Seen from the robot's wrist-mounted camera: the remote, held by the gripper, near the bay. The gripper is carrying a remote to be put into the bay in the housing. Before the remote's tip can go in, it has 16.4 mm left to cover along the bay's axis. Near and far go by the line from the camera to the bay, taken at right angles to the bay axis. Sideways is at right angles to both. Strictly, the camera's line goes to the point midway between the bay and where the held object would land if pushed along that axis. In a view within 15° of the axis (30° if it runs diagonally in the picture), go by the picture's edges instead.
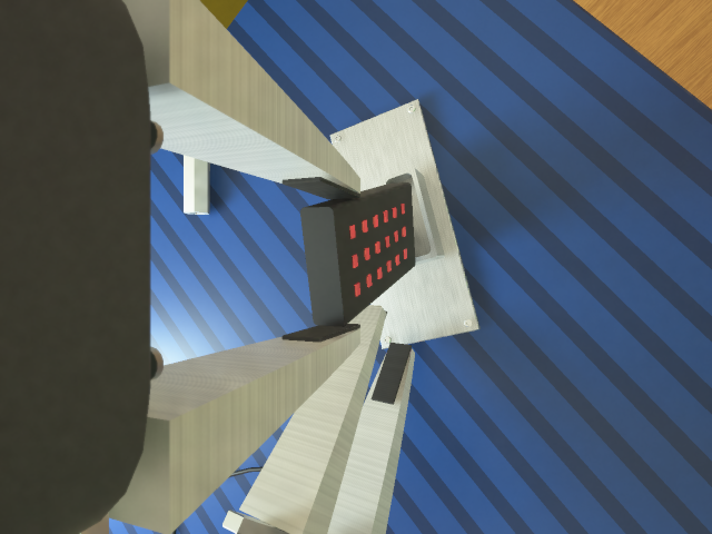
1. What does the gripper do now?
Swing the remote's back end 16.0 degrees toward the top of the picture, pivoting on its tip. Twist it 16.1 degrees anticlockwise, as seen from its back end. Move the remote 0.7 cm toward the top of the picture and 0.3 cm away from the viewer. Then guide it straight in.
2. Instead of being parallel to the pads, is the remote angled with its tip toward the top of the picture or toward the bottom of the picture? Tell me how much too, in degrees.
15.4 degrees up
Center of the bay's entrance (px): [407, 216]
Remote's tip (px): [401, 225]
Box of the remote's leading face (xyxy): [386, 182, 415, 267]
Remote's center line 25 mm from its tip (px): [385, 234]
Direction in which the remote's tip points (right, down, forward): [0.42, -0.27, 0.87]
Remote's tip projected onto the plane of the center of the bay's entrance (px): [408, 228]
